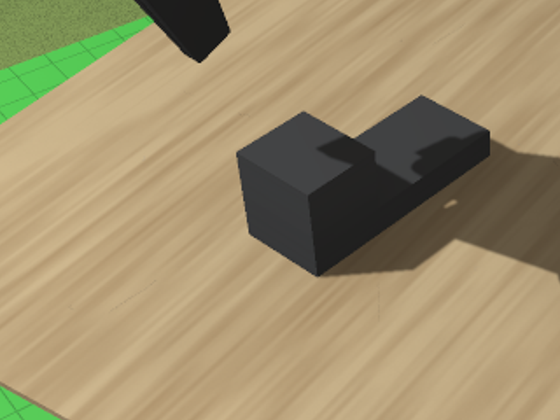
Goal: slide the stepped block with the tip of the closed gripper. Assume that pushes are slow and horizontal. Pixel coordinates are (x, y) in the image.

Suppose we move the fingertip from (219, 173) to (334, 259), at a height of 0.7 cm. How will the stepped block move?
It slides, and turns counterclockwise by about 45° (seen from above).
